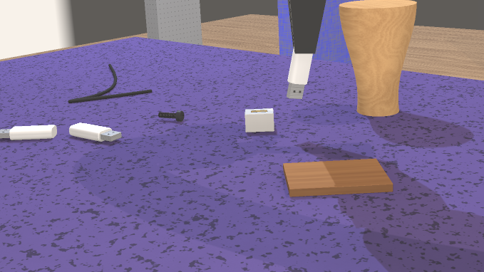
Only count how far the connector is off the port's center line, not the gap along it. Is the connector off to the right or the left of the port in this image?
The right
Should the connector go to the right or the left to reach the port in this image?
The left
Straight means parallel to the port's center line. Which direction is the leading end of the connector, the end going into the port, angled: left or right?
left
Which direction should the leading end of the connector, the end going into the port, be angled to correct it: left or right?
right
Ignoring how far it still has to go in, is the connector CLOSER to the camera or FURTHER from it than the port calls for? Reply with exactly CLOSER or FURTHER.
CLOSER
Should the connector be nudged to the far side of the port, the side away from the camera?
Yes
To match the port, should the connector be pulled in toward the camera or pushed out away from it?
Pushed out
